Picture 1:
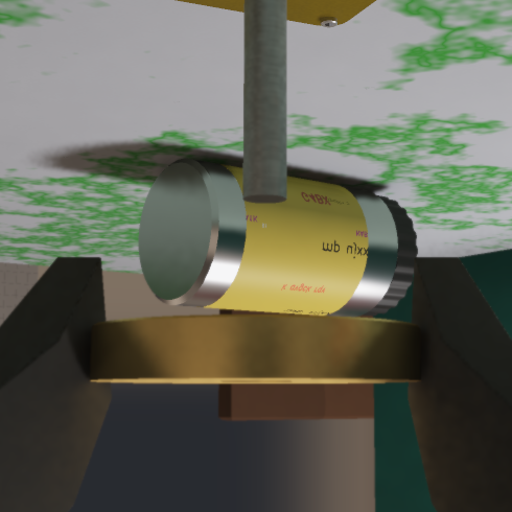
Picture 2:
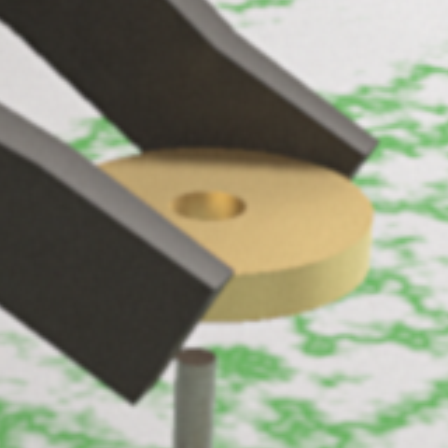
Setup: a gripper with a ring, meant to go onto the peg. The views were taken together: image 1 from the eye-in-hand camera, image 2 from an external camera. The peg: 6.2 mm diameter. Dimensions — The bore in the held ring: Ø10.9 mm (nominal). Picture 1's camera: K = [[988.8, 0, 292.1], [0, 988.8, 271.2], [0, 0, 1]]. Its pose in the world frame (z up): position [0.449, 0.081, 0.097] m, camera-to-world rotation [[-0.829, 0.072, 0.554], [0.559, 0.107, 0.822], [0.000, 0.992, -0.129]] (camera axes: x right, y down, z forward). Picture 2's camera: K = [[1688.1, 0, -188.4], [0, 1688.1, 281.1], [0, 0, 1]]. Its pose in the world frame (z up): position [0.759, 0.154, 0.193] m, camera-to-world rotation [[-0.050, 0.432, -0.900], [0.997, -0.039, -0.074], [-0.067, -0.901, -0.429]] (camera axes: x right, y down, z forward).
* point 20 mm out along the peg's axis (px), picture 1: x=264, y=340
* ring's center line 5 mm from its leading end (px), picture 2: x=207, y=222
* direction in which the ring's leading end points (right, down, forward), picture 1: [0.00, -0.99, 0.13]
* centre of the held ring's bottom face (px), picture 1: x=256, y=327
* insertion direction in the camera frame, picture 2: [0.07, 0.90, 0.43]
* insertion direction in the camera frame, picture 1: [0.00, -0.99, 0.13]
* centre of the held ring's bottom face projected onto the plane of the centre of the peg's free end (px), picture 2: x=202, y=361
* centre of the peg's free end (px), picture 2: x=195, y=356
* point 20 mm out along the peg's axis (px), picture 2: x=199, y=236
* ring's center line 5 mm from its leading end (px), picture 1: x=256, y=363
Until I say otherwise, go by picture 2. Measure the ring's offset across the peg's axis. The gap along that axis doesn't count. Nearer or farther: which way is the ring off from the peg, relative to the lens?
Nearer
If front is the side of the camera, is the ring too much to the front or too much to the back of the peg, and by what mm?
Too much to the front, 2 mm.
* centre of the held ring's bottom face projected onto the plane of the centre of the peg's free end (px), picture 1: x=257, y=201
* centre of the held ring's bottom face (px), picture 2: x=206, y=253
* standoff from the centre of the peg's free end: 18 mm
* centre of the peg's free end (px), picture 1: x=264, y=199
